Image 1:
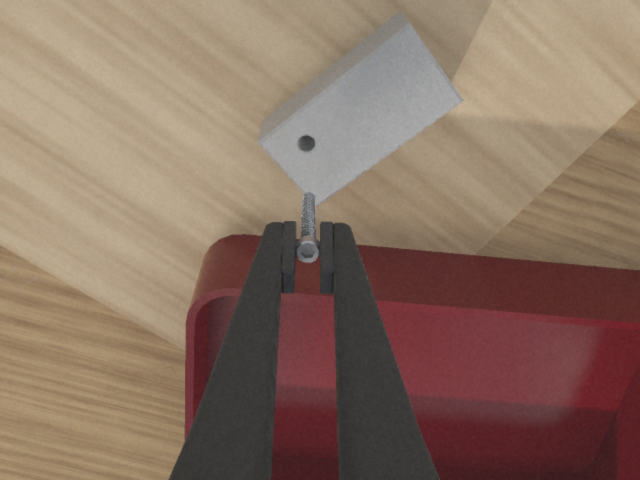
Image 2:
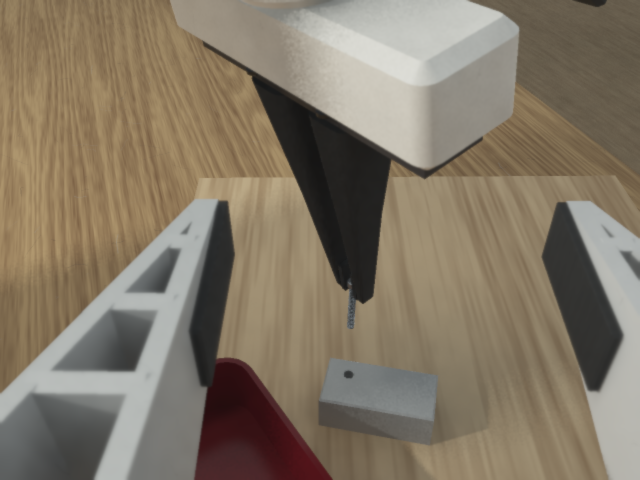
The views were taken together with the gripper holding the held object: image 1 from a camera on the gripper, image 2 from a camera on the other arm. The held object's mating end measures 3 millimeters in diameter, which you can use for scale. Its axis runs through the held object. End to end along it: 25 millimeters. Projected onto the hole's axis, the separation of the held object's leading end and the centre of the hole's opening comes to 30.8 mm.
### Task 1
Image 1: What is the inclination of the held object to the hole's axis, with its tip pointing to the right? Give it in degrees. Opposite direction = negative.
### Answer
0
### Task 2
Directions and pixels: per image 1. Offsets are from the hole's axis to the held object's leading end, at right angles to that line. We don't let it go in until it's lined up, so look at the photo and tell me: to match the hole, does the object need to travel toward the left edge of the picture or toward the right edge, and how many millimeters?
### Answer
Toward the left edge, 0.8 mm
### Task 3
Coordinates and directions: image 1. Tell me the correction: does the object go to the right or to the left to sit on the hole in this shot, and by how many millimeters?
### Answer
To the left, 0.8 millimeters
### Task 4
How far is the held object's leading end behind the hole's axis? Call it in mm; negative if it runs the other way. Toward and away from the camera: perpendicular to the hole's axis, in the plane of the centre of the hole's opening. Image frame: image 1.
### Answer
0.8
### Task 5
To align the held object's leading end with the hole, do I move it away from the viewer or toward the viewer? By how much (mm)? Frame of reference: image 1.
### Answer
0.8 mm toward
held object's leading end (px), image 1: (308, 197)
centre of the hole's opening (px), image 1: (306, 144)
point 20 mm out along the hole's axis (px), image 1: (305, 174)
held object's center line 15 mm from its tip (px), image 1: (308, 228)
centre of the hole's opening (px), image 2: (348, 374)
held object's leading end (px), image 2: (350, 326)
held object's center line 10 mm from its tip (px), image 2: (351, 309)
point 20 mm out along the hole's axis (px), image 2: (350, 342)
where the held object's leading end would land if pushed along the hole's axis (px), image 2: (348, 376)
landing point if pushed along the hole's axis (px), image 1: (309, 147)
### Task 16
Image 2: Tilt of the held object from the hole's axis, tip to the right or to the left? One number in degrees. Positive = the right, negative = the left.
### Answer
-1
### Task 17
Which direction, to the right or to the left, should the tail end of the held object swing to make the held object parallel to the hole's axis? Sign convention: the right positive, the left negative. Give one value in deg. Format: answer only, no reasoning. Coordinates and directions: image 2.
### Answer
-1
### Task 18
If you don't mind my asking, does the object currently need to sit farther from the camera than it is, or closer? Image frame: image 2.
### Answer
farther
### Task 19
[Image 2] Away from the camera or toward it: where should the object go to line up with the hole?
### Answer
Away from it
